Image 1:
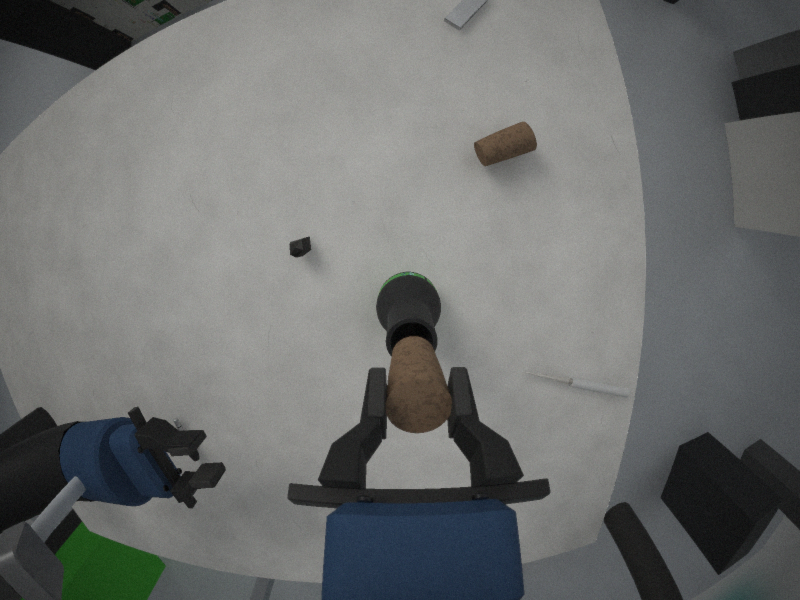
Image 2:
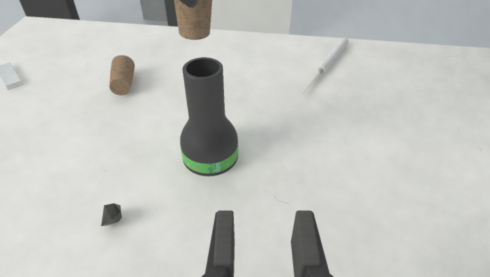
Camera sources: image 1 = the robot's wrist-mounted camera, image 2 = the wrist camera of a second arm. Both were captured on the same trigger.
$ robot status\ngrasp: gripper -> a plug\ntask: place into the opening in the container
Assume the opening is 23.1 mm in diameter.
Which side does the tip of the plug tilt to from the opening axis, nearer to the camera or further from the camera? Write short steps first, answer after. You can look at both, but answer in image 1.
If it were straight, the plug would be seen about 24° from end-on
It's seen about 27° from end-on
Its tail end leans 27 - 24 = 3° further from the camera, so its tip points nearer to the camera
So: Nearer
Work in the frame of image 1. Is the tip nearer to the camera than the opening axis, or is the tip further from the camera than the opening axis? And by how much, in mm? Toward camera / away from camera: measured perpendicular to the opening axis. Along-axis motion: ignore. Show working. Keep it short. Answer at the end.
Image 1: tip at (413, 355), opening at (411, 342)
Image 2: tip at (194, 32), opening at (202, 67)
Let g be the gap along the axis, d the offset away from image 1's camera, and s the offset to the right in image 1
s ≈ 0.2 mm
In image 1 it looks 6.3 mm out along the axis: 0.36 g + 0.93 d = 6.3
In image 2 it looks 22.8 mm out along the axis: 0.84 g - 0.17 d + 0.51 s = 22.8
Solving: g = 26.3 mm, d = -3.4 mm
So: Nearer, 3.4 mm
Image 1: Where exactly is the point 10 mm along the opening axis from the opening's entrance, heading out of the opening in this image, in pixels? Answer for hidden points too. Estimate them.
(412, 349)
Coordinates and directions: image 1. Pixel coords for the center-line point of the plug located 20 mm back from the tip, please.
(415, 377)
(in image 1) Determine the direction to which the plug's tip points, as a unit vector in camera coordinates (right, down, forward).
[-0.01, -0.30, 0.95]
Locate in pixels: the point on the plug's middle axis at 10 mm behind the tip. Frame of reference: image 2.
(194, 17)
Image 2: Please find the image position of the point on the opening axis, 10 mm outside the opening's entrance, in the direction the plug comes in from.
(201, 55)
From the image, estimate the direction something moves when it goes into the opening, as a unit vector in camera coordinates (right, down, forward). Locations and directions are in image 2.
[-0.01, 0.72, 0.69]
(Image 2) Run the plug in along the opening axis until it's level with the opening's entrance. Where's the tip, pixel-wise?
(197, 67)
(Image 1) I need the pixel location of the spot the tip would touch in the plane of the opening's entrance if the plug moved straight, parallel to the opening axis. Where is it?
(411, 336)
